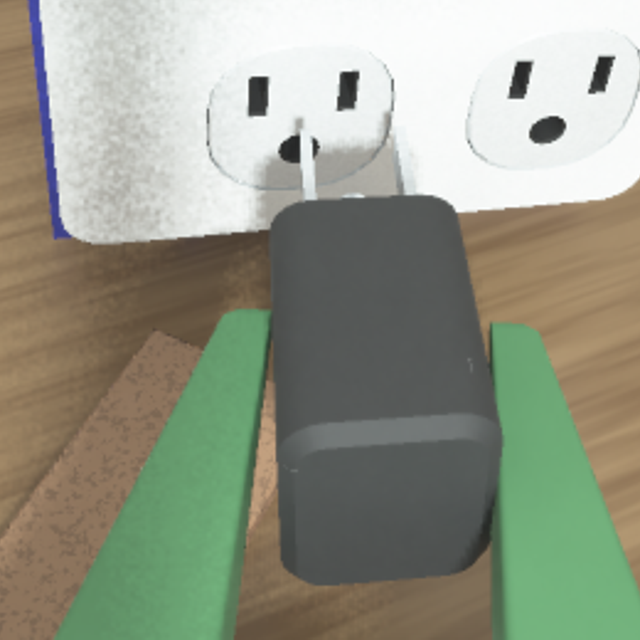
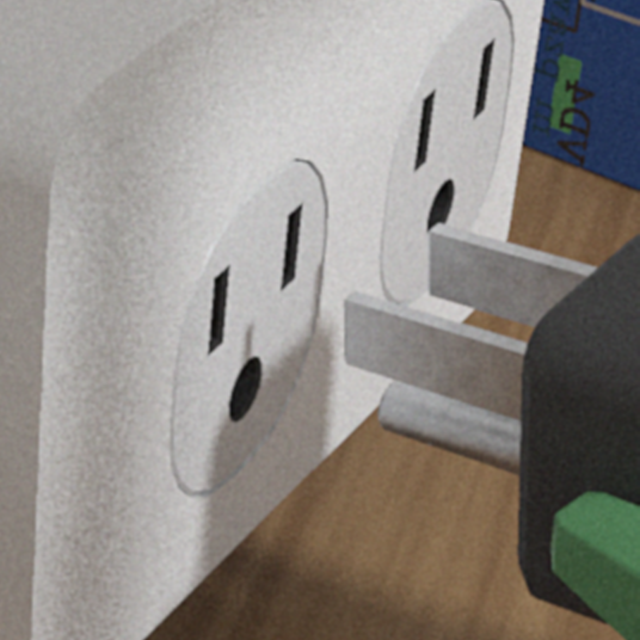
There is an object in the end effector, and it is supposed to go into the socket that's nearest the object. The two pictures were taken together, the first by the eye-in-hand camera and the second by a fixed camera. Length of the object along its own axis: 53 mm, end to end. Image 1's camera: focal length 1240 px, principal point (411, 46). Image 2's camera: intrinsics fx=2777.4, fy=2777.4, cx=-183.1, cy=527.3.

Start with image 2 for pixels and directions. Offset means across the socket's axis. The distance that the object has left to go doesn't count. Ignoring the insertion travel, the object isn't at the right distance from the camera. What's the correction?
Bring it closer to the camera.
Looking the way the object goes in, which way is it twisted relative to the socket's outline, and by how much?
Counterclockwise, 4°
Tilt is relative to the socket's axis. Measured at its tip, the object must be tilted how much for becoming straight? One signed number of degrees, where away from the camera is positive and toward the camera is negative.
-8°
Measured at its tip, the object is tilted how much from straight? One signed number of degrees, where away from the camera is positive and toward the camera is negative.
+8°
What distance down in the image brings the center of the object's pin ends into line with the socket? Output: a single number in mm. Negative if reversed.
2.6
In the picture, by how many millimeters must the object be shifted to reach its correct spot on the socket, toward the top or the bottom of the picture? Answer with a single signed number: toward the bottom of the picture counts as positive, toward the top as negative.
+2.6 mm
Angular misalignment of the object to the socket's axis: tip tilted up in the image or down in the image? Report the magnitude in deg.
Down, 1°
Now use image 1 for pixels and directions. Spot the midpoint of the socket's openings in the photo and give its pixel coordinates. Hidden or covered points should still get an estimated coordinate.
(301, 120)
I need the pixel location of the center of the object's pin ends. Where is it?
(351, 172)
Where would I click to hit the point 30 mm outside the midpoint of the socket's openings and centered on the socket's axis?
(337, 287)
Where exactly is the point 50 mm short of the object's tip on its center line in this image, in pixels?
(387, 488)
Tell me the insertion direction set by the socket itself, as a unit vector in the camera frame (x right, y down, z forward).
[-0.21, -0.66, 0.72]
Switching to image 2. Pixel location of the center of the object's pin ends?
(389, 344)
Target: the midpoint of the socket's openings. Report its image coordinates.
(250, 330)
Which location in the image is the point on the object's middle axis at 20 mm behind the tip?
(604, 411)
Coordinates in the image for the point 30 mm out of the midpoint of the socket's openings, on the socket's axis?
(585, 443)
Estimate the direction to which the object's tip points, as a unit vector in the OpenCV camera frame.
[-0.74, -0.31, 0.60]
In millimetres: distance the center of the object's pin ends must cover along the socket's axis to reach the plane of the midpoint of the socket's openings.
10.2 mm
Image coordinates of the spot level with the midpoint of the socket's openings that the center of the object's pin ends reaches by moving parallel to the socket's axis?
(281, 308)
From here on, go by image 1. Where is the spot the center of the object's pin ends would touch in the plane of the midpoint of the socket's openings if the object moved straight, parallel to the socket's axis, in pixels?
(339, 120)
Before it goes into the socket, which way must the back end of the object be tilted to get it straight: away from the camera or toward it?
The back end must be tilted 6° away from the camera.
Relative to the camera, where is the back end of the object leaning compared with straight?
Toward the camera
